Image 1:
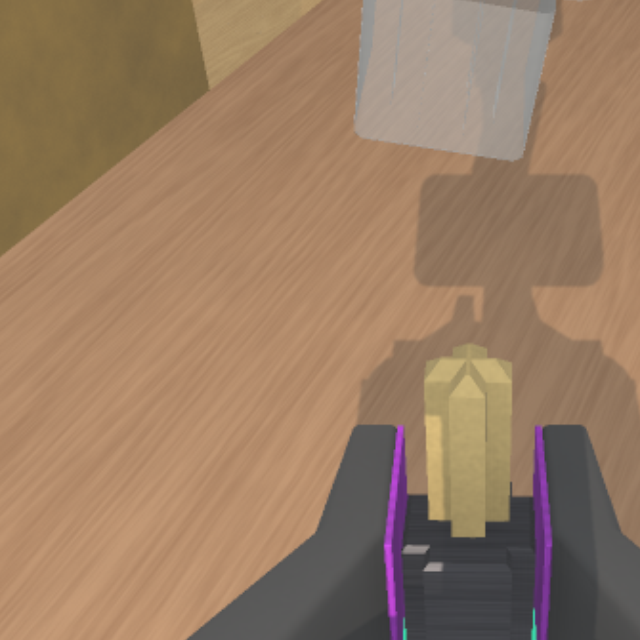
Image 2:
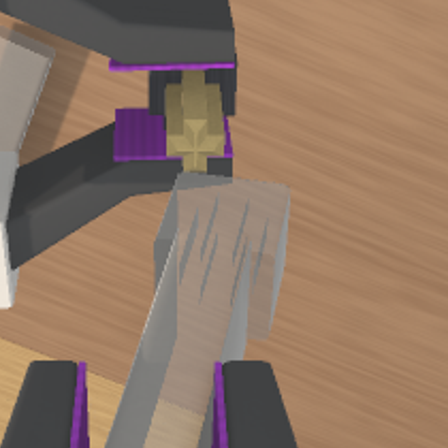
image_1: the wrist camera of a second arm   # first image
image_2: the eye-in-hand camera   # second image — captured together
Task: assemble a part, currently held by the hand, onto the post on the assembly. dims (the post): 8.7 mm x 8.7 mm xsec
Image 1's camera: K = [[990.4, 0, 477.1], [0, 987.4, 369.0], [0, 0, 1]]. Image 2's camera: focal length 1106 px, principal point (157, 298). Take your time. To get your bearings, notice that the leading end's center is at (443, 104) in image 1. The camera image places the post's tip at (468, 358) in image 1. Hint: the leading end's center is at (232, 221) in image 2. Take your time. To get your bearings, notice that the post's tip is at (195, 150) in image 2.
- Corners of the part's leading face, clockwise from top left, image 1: (371, 49), (524, 74), (522, 164), (352, 138)
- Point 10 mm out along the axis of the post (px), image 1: (467, 270)
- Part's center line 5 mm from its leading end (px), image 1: (450, 53)
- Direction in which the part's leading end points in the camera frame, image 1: [-0.15, 0.67, 0.73]
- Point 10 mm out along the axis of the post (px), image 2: (197, 182)
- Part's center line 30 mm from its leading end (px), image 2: (184, 391)
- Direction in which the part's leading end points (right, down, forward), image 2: [0.22, -0.67, 0.71]
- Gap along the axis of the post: 24 mm
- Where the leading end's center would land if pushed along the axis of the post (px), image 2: (223, 137)
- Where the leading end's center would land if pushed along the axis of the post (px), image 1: (448, 336)

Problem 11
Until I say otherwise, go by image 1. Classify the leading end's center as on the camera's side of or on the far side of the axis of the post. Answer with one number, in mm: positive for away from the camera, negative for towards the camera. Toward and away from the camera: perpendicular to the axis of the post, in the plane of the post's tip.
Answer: +4

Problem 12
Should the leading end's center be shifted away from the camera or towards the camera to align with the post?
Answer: Towards

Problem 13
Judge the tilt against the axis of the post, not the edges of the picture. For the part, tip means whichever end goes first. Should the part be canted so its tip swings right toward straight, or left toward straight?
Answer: Right

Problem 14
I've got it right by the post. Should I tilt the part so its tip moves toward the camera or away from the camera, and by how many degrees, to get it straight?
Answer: Tip toward the camera, 13°

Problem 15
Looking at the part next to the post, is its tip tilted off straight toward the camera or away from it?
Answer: Its tip is tilted off away from the camera.
